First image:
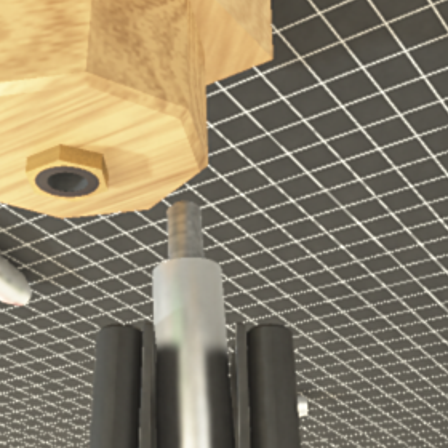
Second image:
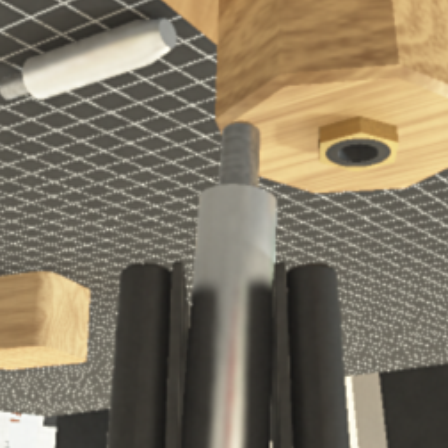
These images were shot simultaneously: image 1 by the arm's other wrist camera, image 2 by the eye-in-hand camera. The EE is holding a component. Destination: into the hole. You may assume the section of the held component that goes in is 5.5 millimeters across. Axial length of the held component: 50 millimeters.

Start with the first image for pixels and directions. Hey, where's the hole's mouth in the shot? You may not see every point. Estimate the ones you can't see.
x=67, y=182
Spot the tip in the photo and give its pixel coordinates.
x=183, y=206
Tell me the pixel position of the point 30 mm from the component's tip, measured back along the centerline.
x=193, y=402
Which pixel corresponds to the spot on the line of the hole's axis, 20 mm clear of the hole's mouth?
x=55, y=311
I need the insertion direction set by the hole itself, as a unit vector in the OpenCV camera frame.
[-0.02, -0.79, 0.61]
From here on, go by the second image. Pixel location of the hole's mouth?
x=358, y=152
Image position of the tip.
x=241, y=127
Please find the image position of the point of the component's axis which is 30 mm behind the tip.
x=230, y=347
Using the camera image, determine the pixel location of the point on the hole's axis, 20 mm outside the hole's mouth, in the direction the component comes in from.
x=368, y=287
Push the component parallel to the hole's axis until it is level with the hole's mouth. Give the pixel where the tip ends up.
x=241, y=125
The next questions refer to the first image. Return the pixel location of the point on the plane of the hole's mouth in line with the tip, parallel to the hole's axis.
x=183, y=205
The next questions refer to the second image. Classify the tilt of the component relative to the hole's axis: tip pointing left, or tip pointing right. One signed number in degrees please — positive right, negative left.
+2
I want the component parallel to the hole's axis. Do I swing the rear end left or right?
right
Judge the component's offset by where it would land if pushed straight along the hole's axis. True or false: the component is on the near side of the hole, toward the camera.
True
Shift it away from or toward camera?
Away
